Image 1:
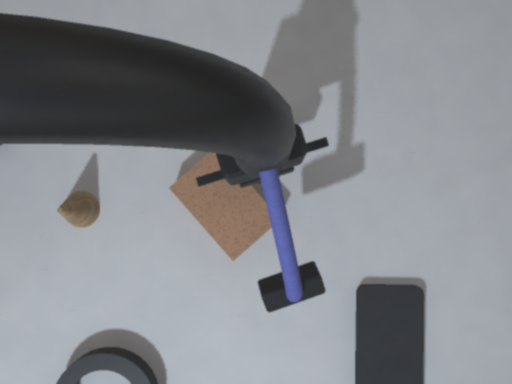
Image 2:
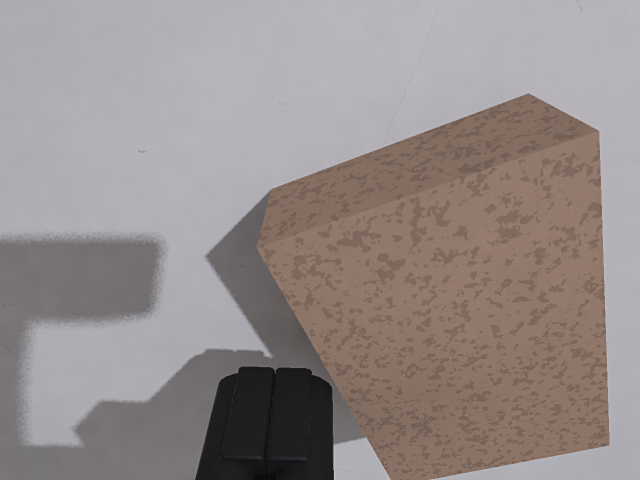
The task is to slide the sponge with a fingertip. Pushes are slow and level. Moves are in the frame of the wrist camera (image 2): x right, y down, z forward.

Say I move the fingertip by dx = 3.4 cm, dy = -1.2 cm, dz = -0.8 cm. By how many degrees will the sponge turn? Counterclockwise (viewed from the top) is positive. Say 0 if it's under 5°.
0
